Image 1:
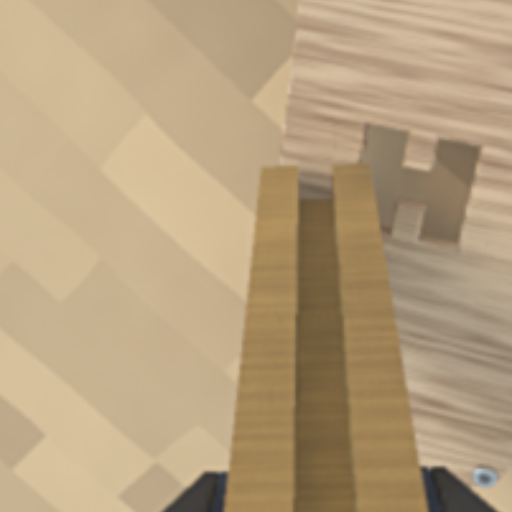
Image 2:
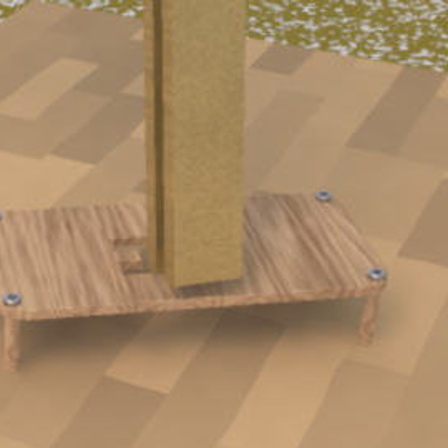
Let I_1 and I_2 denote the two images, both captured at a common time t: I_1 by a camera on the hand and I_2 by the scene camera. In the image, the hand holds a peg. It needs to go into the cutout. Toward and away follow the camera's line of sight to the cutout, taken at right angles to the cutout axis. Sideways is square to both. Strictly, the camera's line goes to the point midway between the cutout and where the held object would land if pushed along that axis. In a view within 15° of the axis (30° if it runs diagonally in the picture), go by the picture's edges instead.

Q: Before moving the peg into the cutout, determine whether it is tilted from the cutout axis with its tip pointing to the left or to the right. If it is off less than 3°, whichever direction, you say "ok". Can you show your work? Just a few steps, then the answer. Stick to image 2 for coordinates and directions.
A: Tip at (193, 272)
50 mm back along its center line: (193, 119)
If it were straight, that would be at (206, 131)
The difference has a component of 12.9 px to the left
At about 3.24 px/mm, that's 12.9 / 3.24 = 4.0 mm
Its tail end leans asin(4.0 / 50) = 5° that way, so its tip points to the right
So: Right
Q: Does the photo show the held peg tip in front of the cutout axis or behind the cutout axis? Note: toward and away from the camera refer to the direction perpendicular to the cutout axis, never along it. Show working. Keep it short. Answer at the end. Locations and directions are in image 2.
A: Image 2: tip at (193, 272), cutout at (152, 253)
Image 1: tip at (316, 214), cutout at (412, 188)
Let g be the gap along the axis, d the offset away from image 2's camera, and s the offset to the right in image 2
s ≈ 14.3 mm
In image 2 it looks -5.5 mm out along the axis: 0.87 g + 0.49 d - 0.01 s = -5.5
In image 1 it looks -17.9 mm across the axis (right is positive): 1.0 d - 0.09 s = -17.9
Solving: g = 3.2 mm, d = -16.6 mm
So: In front
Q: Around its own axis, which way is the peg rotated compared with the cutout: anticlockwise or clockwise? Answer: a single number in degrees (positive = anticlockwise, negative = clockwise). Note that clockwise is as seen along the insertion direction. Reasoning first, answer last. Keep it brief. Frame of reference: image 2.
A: Across its tip, its midline runs from (160, 277) to (226, 268)
Matched to the cutout, that would run from (158, 275) to (228, 269)
So it's rolled about 9° anticlockwise
So: +9
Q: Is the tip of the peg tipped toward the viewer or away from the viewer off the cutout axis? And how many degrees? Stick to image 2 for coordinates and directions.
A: 14° toward
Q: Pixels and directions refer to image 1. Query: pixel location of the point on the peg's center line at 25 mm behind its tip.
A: (318, 265)
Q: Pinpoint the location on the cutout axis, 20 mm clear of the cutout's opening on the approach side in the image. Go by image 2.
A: (156, 200)
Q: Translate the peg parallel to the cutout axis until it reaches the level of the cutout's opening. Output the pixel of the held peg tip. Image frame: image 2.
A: (193, 281)
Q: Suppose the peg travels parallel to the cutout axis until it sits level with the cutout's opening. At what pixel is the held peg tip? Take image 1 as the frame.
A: (320, 208)
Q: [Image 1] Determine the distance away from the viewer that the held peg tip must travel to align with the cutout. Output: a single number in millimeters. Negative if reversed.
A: -14.4
